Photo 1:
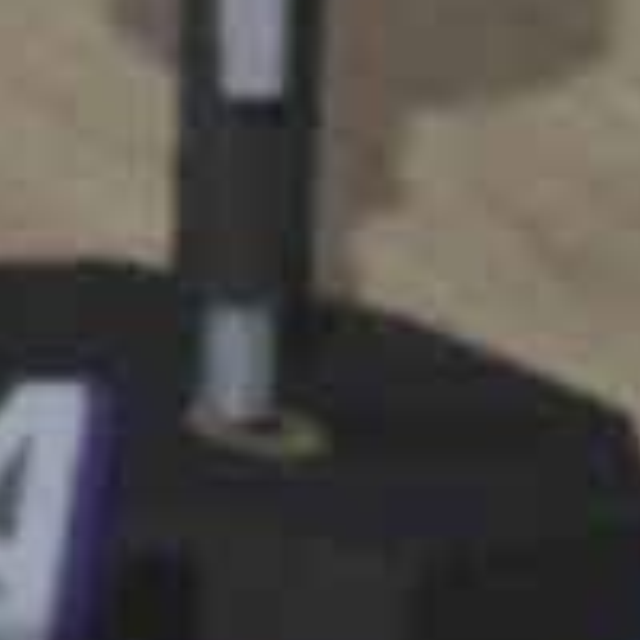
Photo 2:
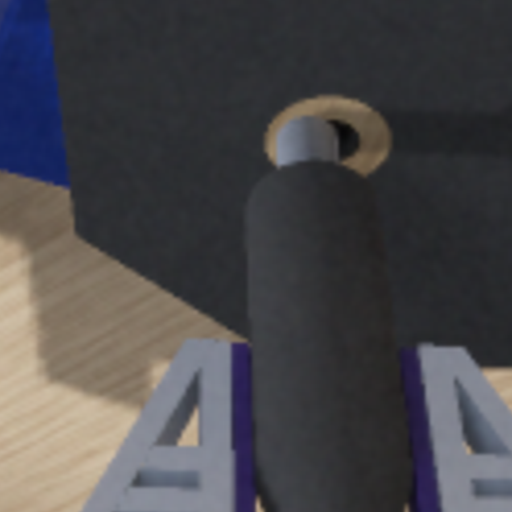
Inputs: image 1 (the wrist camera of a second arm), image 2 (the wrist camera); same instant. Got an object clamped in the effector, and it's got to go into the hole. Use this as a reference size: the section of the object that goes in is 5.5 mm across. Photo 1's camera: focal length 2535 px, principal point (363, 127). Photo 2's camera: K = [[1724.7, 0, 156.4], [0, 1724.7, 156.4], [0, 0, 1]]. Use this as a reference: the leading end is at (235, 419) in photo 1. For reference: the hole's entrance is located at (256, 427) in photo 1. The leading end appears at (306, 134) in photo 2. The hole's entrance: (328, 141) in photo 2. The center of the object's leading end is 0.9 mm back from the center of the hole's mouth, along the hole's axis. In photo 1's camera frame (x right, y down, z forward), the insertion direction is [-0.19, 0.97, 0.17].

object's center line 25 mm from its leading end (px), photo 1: (247, 113)
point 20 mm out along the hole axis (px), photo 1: (303, 192)
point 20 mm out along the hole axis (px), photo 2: (334, 313)
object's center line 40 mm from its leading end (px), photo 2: (332, 468)
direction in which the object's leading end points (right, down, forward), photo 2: [0.02, -0.61, 0.79]
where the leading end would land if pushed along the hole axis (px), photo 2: (306, 127)
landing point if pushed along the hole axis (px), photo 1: (233, 430)
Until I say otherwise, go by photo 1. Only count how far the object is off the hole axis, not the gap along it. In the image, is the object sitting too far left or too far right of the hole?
Left
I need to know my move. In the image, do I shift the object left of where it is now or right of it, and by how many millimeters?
Right of it, 1.8 mm
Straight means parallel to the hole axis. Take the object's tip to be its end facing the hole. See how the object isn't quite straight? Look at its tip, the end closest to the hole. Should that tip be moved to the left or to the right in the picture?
Left
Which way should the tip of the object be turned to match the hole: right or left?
Left
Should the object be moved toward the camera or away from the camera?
away from the camera
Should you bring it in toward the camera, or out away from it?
Out away from it
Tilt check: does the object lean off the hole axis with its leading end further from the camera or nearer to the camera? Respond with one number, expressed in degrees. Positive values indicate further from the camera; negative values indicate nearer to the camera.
-1
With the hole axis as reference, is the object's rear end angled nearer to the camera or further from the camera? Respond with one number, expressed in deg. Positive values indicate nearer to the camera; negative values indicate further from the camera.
-1
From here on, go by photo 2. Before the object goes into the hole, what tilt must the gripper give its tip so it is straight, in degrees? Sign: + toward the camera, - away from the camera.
+8°
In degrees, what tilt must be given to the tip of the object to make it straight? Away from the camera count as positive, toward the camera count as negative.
-8°
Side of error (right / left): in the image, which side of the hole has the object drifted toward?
Left
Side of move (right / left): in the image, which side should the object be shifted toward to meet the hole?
Right
